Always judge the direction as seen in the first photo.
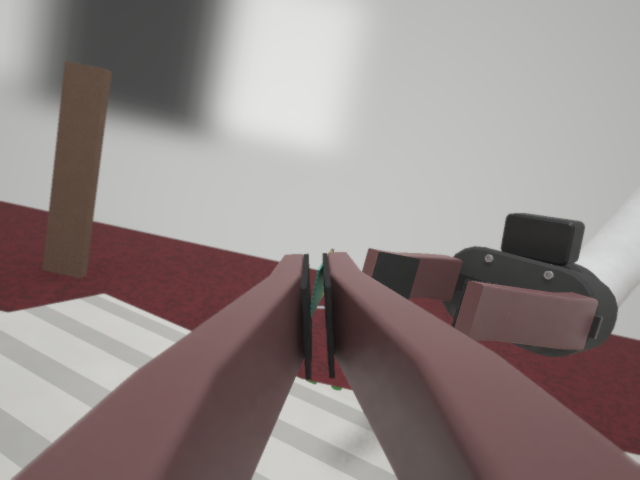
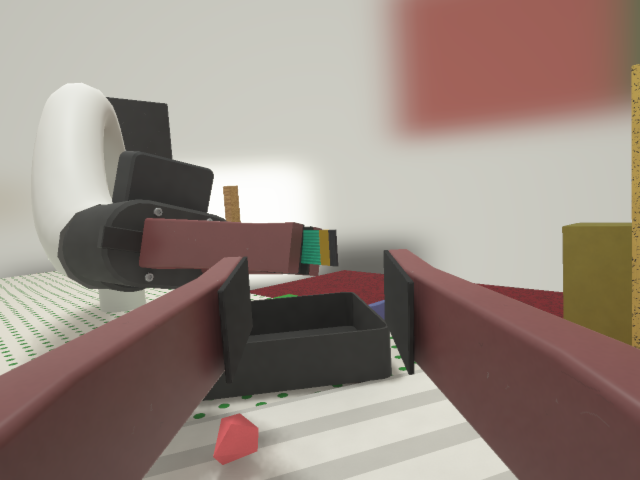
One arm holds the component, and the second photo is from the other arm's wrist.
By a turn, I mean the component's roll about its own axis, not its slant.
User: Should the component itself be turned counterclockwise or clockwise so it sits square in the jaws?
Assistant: counterclockwise

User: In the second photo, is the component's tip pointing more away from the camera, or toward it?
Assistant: toward

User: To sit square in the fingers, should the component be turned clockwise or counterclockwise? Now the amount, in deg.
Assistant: 13.3 deg counterclockwise
